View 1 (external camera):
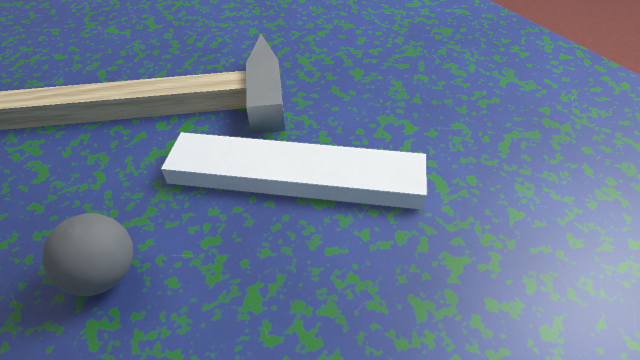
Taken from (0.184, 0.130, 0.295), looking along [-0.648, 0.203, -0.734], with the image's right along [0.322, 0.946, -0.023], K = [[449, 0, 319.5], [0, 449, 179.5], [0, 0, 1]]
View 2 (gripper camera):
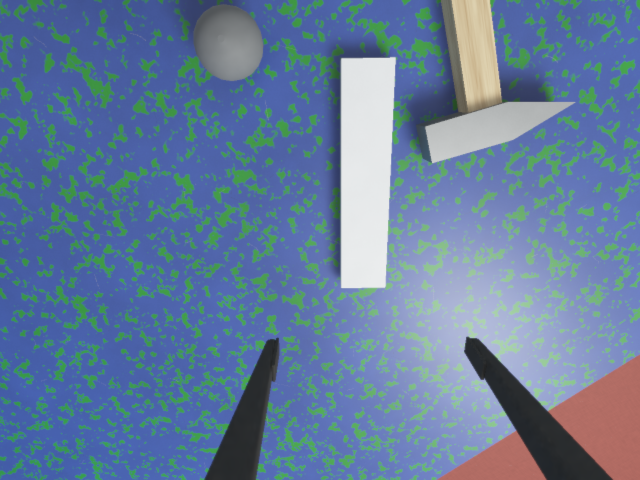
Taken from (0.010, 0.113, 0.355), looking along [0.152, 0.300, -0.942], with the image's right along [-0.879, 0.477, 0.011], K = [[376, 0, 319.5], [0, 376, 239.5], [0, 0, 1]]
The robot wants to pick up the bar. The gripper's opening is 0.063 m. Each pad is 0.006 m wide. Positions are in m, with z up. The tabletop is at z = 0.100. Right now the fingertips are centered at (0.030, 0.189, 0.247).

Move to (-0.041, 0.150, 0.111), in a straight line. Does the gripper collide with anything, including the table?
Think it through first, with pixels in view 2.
Path of the gripper's tip: (372, 344) to (416, 119)
Height above the table: 0.147 m to 0.011 m
After 0.146 m, a finger hits the hammer at (466, 133).
Answer: Yes.

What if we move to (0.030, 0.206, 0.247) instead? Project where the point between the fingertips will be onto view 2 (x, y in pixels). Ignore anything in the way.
(392, 380)

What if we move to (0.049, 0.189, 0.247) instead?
(322, 367)

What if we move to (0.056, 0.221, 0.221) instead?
(340, 387)

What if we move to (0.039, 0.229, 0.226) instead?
(386, 394)

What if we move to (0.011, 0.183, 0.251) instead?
(418, 313)

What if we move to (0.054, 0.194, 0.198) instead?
(316, 311)

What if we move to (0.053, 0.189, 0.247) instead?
(310, 372)

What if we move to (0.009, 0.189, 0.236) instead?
(419, 303)
